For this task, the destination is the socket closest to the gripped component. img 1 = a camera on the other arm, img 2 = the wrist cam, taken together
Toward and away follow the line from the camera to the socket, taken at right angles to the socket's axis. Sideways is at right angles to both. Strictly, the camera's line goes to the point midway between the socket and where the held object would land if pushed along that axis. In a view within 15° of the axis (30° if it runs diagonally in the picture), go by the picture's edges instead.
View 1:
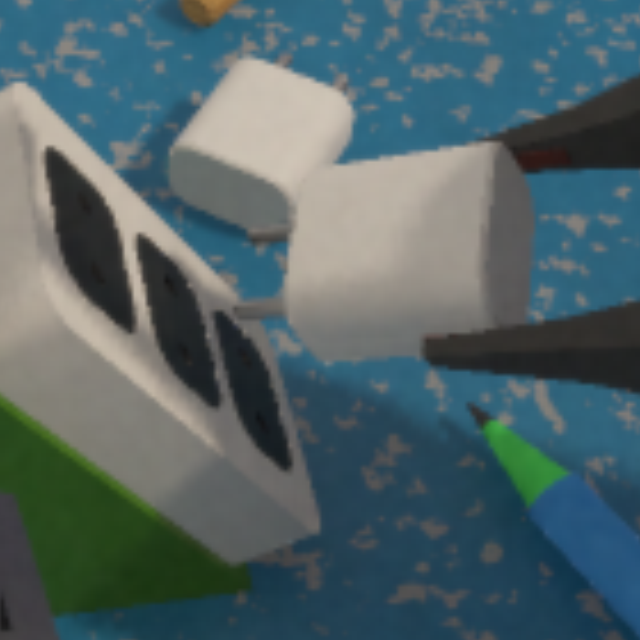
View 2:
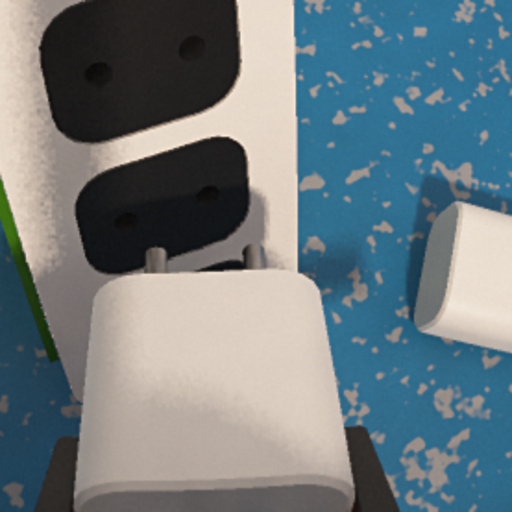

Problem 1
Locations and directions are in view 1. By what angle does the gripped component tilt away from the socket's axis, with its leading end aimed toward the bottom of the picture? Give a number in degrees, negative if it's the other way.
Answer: -17
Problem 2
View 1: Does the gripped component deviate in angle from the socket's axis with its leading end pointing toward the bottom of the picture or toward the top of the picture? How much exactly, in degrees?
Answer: Up, 17°
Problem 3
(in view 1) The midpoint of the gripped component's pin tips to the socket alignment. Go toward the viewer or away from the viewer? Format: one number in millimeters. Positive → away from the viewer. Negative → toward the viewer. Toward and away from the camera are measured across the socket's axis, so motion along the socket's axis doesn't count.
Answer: 2.2
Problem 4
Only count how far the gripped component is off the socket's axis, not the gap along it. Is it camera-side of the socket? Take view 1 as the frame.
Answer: Yes.
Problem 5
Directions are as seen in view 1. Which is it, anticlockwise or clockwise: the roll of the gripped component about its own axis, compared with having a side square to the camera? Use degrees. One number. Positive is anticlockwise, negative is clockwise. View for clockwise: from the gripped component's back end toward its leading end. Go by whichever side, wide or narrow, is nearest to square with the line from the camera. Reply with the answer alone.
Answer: -34
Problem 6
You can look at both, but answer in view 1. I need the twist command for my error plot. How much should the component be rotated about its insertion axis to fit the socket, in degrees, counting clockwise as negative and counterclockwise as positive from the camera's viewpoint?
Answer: 3°
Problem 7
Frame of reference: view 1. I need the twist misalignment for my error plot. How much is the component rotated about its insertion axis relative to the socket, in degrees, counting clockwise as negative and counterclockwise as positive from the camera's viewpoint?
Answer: -3°
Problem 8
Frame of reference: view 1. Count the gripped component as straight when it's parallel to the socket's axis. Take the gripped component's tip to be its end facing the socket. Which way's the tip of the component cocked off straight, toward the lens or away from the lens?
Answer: Away
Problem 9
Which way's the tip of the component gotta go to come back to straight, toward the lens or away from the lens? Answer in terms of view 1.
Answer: Toward
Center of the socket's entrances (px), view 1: [178, 319]
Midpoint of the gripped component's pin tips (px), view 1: [244, 273]
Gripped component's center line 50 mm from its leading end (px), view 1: [467, 247]
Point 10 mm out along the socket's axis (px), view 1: [217, 301]
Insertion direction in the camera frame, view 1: [-0.83, 0.43, 0.35]
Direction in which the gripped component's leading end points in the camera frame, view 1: [-0.81, 0.13, 0.57]
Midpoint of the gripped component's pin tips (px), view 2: [204, 251]
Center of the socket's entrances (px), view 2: [167, 209]
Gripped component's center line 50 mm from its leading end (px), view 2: [213, 475]
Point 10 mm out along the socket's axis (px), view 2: [184, 238]
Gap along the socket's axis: 18.9 mm
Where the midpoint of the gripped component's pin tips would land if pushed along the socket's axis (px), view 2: [170, 195]
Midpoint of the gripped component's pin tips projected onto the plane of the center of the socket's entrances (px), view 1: [169, 308]
